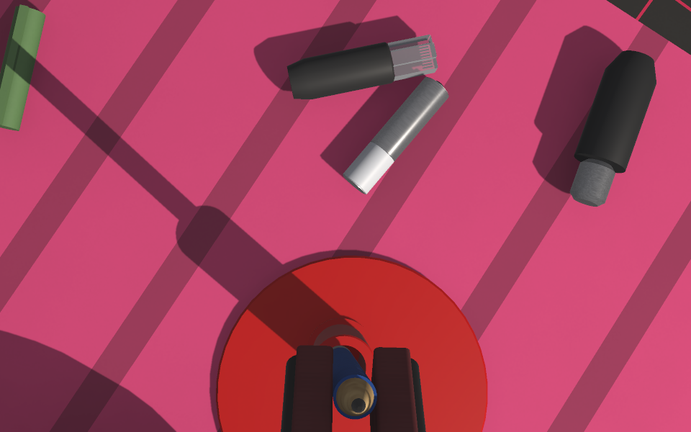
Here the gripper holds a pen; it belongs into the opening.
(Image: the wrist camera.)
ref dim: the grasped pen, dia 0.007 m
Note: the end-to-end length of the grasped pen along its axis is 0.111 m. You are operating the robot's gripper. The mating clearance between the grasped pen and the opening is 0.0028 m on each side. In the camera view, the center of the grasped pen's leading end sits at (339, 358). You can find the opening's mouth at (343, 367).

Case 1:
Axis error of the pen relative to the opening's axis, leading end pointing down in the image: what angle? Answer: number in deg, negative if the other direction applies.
3

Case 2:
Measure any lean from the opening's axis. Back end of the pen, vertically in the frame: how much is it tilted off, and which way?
3°, up

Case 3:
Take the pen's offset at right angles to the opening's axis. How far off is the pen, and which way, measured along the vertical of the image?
3 mm toward the top

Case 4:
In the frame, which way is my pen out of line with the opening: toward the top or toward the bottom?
top

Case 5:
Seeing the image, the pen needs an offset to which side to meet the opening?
The right

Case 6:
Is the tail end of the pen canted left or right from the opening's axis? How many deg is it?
0°

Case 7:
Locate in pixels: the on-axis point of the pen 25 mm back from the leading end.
(341, 364)

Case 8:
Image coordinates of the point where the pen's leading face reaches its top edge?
(339, 349)

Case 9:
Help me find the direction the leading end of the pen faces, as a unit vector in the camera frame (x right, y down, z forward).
[-0.03, 0.11, 0.99]

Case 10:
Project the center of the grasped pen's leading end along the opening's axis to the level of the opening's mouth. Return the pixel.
(339, 357)

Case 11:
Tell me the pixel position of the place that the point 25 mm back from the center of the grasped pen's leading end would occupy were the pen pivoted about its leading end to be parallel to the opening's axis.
(341, 369)
